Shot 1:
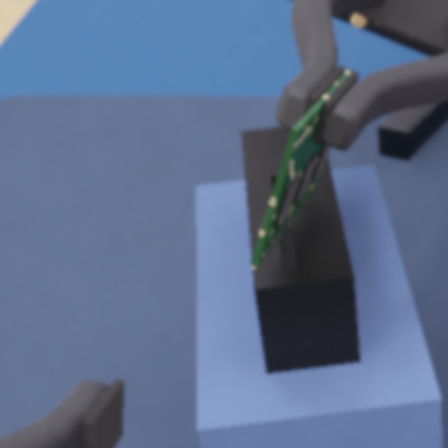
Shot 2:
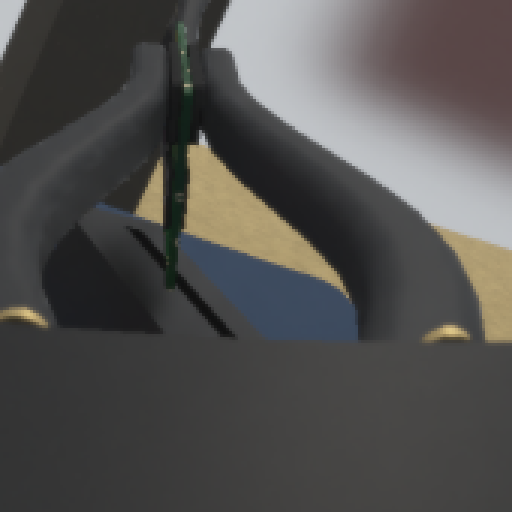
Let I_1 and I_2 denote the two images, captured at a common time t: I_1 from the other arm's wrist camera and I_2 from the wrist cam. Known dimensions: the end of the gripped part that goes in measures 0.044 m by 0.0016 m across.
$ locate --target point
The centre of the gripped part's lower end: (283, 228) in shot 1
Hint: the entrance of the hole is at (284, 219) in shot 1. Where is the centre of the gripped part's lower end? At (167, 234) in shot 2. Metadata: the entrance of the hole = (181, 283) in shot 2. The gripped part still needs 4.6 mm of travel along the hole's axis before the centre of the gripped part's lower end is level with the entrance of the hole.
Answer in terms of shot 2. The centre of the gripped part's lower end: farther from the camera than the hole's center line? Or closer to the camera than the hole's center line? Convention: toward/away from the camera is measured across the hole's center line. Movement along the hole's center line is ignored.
farther
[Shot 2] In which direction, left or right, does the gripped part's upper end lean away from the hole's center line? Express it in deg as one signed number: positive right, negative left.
-17
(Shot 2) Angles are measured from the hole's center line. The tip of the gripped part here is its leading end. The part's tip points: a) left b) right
b
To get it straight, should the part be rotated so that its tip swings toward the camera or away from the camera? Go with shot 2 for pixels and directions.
Toward the camera
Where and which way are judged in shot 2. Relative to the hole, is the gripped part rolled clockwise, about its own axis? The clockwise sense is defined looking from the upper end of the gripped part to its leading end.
yes
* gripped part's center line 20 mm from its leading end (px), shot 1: (306, 158)
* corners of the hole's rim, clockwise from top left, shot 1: (270, 176), (285, 174), (298, 268), (282, 270)
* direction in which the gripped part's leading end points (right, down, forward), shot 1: [-0.29, 0.78, 0.56]
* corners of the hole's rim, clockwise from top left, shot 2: (124, 225), (141, 230), (250, 352), (231, 348)
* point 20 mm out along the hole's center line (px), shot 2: (227, 188)
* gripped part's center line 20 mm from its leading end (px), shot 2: (176, 138)
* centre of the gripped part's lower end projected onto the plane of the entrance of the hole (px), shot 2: (157, 254)
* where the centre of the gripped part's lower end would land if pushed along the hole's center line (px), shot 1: (285, 244)
